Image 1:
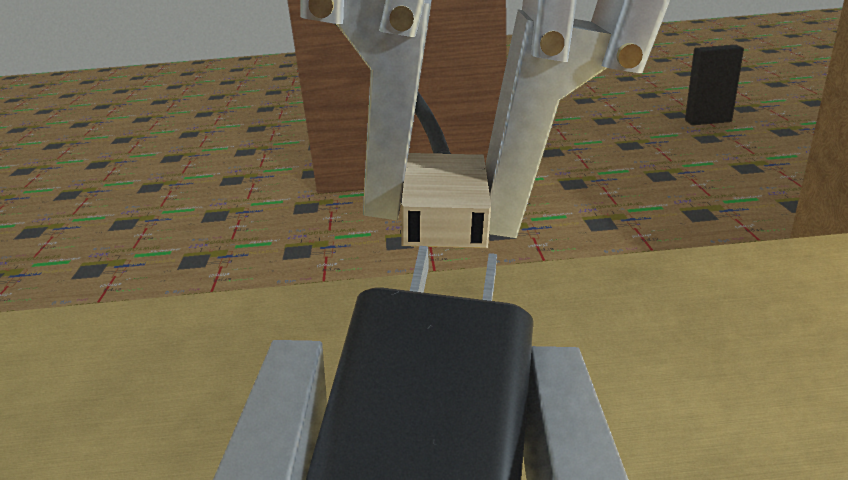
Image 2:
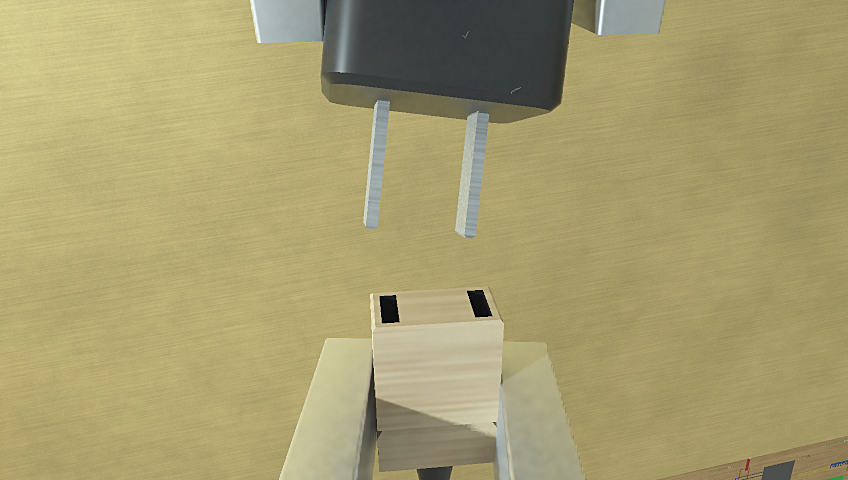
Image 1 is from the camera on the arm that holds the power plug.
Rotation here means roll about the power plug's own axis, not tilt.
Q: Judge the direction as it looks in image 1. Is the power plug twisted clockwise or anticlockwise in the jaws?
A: Anticlockwise
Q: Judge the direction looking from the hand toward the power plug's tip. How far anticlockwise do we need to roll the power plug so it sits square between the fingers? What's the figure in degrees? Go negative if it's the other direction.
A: -3
